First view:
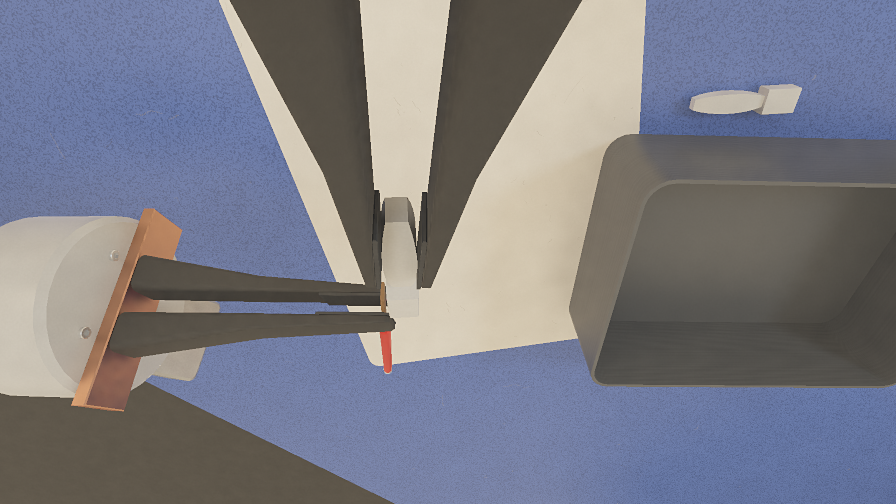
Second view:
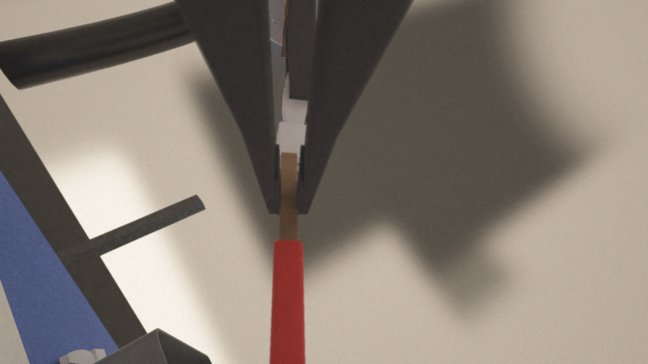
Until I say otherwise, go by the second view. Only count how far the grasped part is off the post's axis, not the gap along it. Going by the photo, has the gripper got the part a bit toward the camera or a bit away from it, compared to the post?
A bit away from the camera, 8.4 mm.

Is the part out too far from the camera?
Yes

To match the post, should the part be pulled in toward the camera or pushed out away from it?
Pulled in

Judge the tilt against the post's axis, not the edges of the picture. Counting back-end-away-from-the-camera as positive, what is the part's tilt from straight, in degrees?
-2 degrees

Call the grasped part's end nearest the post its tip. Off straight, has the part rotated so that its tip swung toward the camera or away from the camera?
Away from the camera

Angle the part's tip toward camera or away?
toward

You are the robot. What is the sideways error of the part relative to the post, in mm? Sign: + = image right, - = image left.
+2.1 mm

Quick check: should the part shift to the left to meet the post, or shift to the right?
It should shift to the left.
